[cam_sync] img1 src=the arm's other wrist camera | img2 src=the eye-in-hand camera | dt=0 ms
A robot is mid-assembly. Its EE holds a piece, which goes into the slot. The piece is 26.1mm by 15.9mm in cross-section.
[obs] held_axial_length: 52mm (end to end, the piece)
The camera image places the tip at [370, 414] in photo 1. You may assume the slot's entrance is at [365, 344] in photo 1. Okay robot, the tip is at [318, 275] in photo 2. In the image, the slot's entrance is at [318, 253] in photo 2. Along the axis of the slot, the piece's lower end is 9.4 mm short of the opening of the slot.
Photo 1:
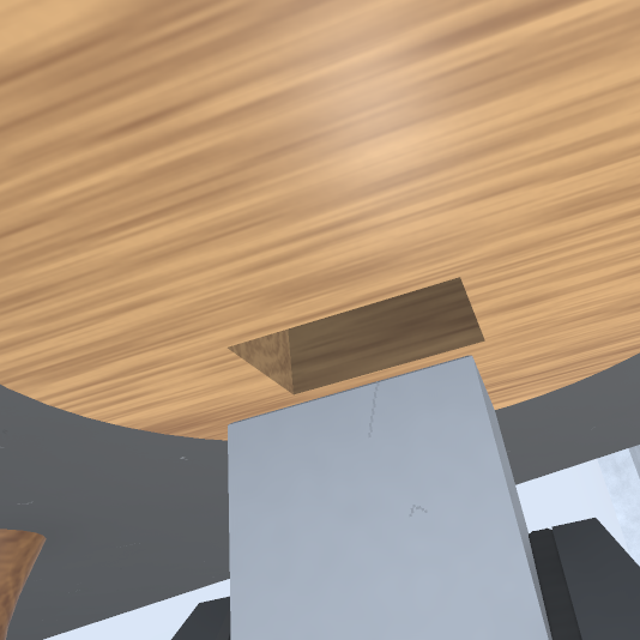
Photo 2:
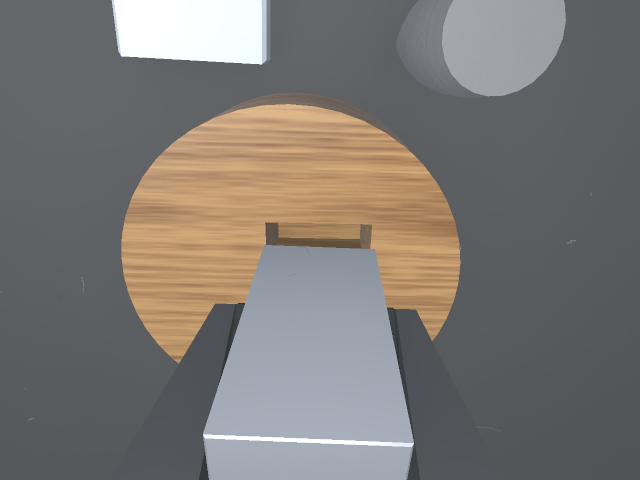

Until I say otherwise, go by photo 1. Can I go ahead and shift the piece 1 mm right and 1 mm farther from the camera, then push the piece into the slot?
Not yet. Swing the piece's rear end 2° farther from the camera, pivoting on its tip. Then make that move, and slide it straight in.
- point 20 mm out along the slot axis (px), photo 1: [391, 512]
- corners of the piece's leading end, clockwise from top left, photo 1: [227, 422], [471, 352], [494, 407], [293, 461]
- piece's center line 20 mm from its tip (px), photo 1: [401, 612]
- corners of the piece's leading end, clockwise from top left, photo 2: [264, 244], [374, 248], [369, 304], [266, 300]
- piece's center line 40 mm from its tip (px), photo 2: [311, 407]
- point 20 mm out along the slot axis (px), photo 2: [316, 293]
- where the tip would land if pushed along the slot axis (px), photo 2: [319, 258]
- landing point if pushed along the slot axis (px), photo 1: [359, 340]
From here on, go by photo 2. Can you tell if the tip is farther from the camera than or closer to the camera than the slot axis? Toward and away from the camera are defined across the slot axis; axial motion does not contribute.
farther
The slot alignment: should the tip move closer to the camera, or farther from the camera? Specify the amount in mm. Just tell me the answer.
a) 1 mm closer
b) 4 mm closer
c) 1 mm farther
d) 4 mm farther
a
